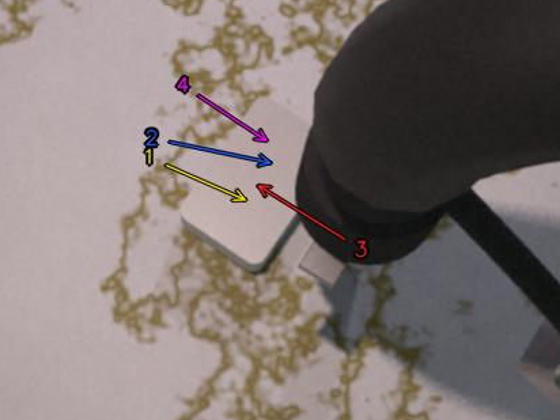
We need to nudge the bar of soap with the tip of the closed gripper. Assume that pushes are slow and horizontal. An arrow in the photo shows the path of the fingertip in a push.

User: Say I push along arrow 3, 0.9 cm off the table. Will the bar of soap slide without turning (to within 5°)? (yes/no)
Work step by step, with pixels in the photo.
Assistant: The push goes from (345, 239) to (258, 185).
In the photo, it goes mostly left.
The center of mass is at (258, 184).
The push's line passes through the center of mass.
Pushing left, through the center of mass, slides it with almost no turn.
Answer: yes
